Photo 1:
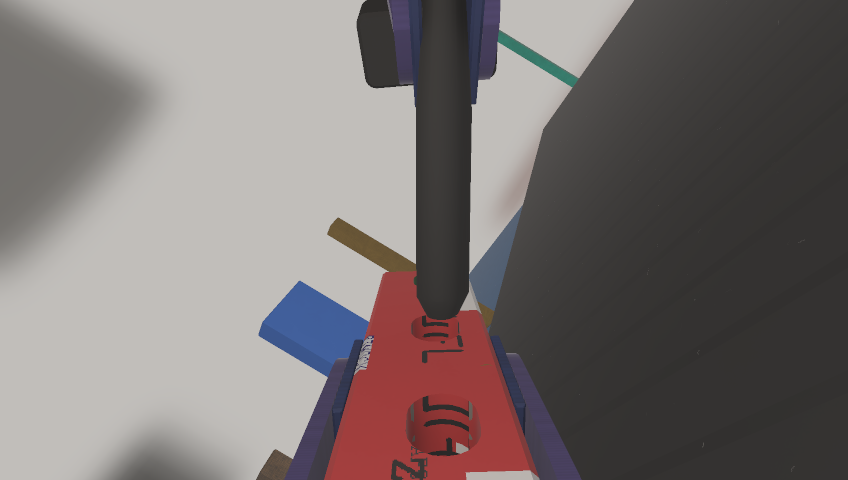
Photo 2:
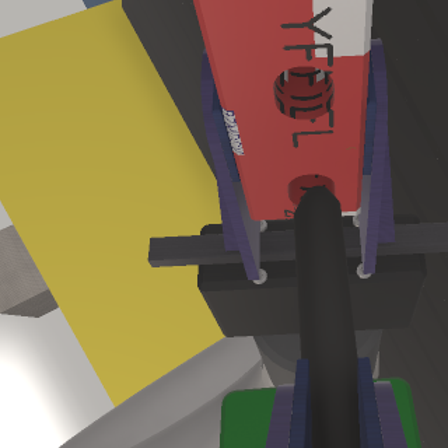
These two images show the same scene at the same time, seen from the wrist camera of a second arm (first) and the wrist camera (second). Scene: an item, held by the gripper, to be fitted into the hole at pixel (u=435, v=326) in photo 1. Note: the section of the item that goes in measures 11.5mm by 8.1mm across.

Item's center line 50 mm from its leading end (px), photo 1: [445, 26]
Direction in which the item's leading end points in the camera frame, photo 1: [0.00, 0.99, 0.15]

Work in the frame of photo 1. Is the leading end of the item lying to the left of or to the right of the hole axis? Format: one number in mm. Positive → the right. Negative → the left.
1.6

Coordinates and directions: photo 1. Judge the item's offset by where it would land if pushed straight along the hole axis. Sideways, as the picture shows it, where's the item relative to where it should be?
Too far right

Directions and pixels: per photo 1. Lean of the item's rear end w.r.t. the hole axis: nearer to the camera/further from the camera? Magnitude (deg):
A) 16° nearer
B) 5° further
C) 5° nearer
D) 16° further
B
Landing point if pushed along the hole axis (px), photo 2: [313, 152]

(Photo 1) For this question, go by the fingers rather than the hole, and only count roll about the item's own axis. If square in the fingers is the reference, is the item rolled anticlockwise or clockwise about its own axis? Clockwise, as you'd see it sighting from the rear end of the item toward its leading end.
Clockwise
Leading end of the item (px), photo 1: [442, 314]
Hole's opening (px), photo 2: [304, 94]
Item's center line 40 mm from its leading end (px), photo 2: [331, 384]

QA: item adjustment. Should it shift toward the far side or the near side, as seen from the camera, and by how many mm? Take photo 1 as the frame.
Far side, 18.4 mm
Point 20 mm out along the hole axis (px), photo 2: [307, 183]
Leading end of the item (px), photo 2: [315, 195]

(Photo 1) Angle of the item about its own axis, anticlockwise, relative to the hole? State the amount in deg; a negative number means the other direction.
-29

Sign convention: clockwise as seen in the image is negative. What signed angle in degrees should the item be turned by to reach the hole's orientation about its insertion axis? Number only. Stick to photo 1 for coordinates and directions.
29
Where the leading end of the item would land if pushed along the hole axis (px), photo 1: [443, 368]
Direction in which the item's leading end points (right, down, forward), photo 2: [-0.08, -0.83, 0.56]

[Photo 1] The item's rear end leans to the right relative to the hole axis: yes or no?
Yes

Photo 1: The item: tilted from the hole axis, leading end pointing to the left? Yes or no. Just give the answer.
Yes

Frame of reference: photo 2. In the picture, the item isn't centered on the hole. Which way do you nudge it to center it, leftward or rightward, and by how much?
Leftward, 1.3 mm

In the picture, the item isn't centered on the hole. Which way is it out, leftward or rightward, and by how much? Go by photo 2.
Rightward, 1.3 mm
